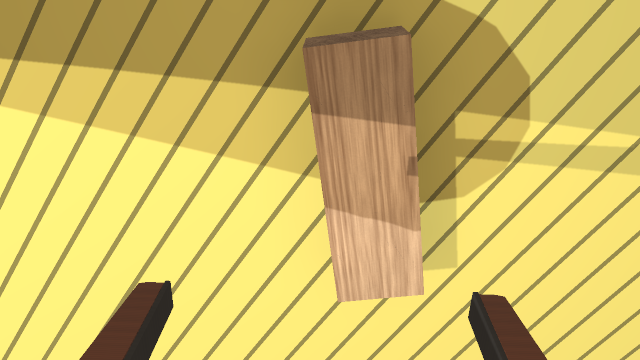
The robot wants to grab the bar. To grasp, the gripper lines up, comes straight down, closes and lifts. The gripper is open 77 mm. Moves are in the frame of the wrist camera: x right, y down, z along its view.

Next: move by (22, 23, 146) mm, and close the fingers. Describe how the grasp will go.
It slips out as the fingers close.

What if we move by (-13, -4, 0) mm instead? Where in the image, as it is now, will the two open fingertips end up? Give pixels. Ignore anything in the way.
(122, 279) and (419, 290)

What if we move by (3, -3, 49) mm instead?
(222, 252) and (436, 260)

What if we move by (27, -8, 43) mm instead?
(287, 240) and (509, 248)

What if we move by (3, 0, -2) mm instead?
(183, 295) and (486, 306)

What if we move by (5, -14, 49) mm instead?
(226, 222) and (440, 229)
